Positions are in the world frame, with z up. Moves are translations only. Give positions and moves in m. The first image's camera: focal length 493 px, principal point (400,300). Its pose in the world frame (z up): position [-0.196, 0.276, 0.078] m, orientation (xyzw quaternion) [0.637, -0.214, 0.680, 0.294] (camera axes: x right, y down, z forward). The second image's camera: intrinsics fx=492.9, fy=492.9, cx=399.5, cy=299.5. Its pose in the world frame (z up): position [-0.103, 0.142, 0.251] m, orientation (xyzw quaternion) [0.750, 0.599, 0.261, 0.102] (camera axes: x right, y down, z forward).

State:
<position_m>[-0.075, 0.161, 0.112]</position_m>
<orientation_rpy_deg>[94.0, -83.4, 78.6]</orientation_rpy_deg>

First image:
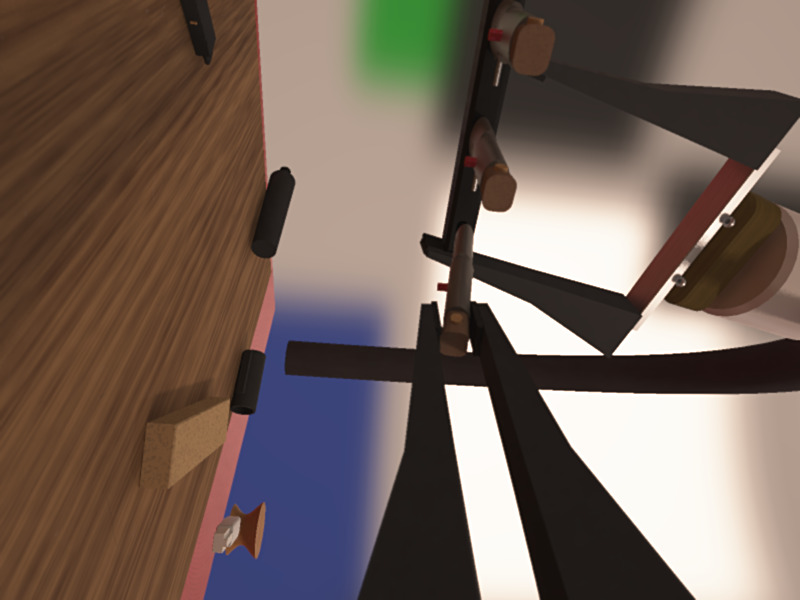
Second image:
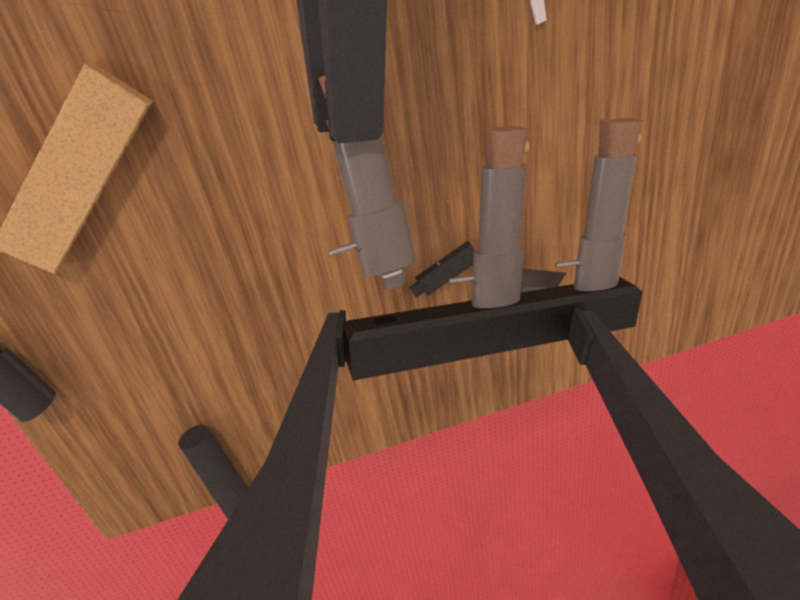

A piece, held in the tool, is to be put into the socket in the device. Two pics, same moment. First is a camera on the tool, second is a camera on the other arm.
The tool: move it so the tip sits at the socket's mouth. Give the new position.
[-0.064, 0.156, 0.113]
